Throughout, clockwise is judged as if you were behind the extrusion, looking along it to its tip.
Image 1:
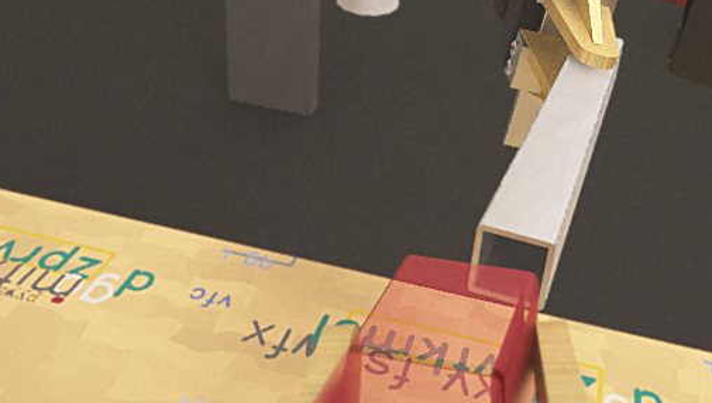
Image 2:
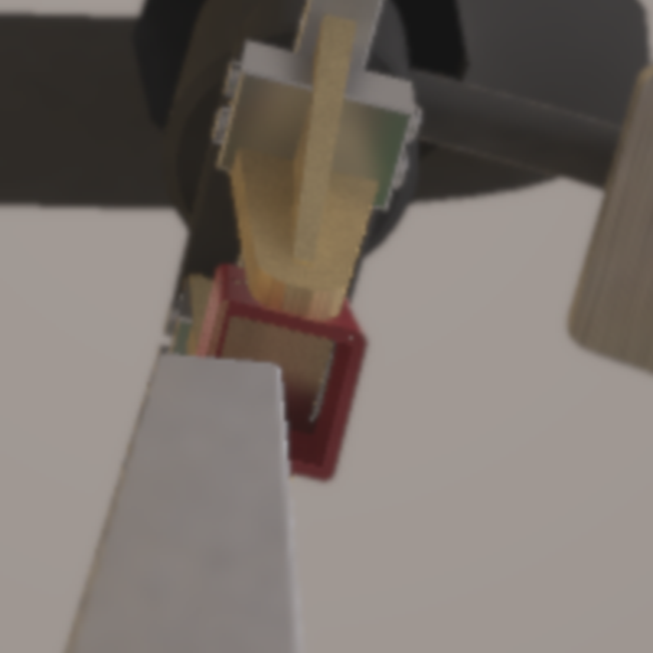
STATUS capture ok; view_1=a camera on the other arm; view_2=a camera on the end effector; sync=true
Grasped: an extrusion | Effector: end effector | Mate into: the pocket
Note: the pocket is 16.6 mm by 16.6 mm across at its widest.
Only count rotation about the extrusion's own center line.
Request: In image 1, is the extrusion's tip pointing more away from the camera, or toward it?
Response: toward
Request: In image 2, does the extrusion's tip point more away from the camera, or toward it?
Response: away
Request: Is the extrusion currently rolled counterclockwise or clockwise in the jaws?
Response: clockwise
